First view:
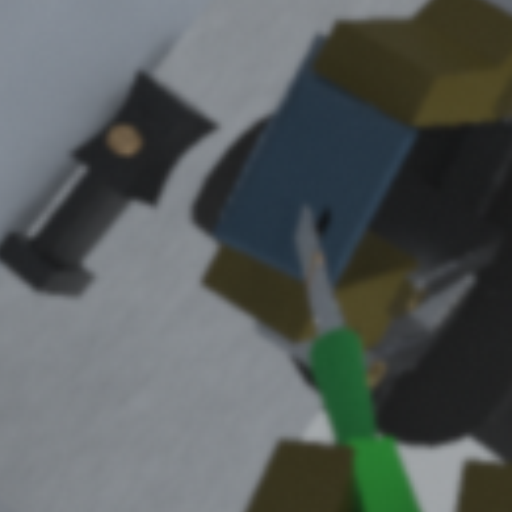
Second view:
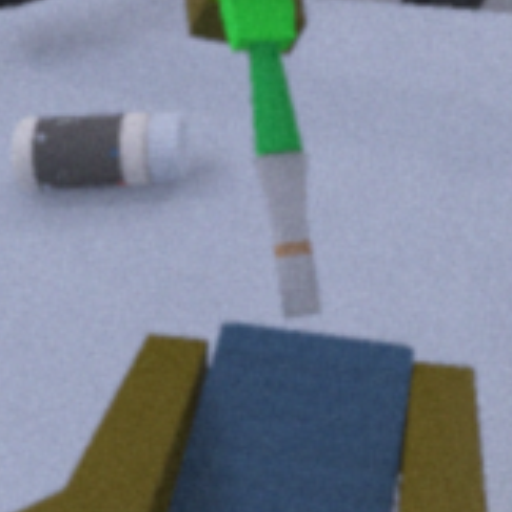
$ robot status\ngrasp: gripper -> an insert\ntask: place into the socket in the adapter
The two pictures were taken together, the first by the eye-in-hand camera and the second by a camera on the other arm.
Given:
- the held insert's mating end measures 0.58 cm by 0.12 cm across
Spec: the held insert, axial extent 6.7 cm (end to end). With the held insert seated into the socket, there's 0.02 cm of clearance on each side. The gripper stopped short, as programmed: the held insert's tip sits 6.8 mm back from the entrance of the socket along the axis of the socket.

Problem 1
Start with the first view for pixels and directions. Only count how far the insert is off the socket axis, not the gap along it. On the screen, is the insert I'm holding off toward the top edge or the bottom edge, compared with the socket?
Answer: top
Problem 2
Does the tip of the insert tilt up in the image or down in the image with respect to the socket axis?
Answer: Up
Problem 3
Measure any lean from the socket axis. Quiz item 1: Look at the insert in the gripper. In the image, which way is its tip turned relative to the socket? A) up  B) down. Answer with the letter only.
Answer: A
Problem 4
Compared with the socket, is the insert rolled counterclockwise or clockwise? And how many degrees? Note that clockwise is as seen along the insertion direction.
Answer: Counterclockwise, 17.6°
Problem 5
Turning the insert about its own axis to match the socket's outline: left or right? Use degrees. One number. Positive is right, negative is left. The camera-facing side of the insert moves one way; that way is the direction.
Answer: 17.6
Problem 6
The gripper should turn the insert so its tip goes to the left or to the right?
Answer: So the tip goes to the right.
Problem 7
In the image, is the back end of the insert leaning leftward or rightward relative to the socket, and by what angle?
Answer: Rightward, 11.0°
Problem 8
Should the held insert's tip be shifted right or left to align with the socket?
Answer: Right
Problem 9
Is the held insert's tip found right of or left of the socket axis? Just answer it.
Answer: Left
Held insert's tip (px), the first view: [304, 222]
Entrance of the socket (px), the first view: [320, 227]
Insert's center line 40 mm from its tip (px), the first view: [358, 447]
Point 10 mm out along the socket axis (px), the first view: [317, 245]
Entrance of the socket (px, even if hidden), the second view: [285, 345]
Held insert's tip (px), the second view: [304, 315]
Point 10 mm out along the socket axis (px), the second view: [299, 285]
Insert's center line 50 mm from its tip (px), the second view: [257, 3]
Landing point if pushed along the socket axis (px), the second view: [294, 357]
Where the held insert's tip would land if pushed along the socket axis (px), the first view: [306, 210]
